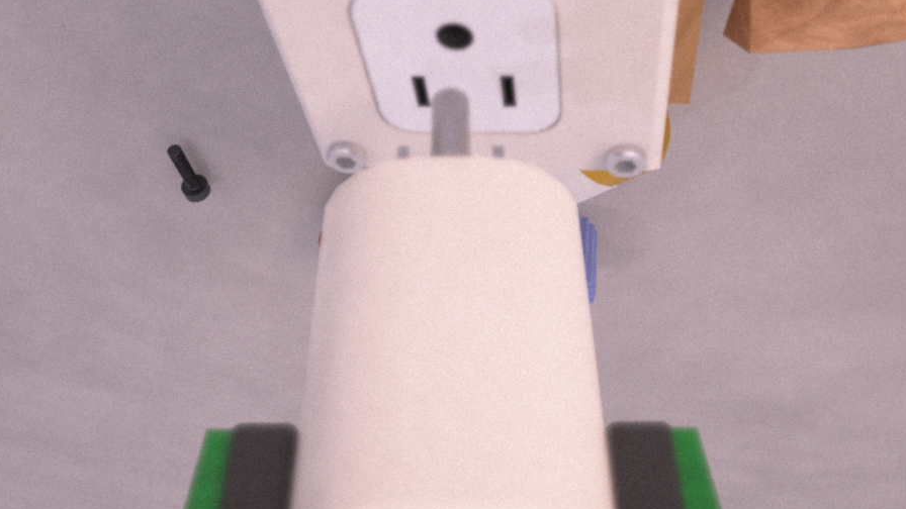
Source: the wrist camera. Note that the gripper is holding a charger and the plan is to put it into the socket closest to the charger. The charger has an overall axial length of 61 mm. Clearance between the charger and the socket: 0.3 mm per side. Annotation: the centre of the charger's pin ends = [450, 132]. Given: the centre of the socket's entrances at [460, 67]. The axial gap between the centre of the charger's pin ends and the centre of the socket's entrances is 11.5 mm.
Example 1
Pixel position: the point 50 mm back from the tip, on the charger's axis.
[452, 486]

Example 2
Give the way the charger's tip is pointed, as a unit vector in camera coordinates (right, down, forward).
[0.00, -0.78, 0.63]

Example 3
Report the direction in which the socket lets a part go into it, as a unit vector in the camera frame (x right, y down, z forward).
[0.11, -0.86, 0.50]

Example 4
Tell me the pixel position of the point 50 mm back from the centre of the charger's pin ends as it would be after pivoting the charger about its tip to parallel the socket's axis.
[397, 508]

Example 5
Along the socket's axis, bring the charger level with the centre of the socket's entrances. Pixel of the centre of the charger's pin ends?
[459, 67]

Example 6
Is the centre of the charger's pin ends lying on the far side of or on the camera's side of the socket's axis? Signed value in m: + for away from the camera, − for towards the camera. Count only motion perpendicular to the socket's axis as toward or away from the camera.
0.000

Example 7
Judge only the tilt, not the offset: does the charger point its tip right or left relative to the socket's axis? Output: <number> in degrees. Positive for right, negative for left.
-6

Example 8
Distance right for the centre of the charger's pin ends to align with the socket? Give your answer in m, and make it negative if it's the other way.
0.000

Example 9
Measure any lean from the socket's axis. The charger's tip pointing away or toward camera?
away

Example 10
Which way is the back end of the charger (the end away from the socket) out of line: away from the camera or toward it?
Toward it

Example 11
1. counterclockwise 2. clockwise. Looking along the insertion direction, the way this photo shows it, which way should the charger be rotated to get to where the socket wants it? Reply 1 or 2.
1

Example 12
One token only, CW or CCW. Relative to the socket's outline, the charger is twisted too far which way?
CW
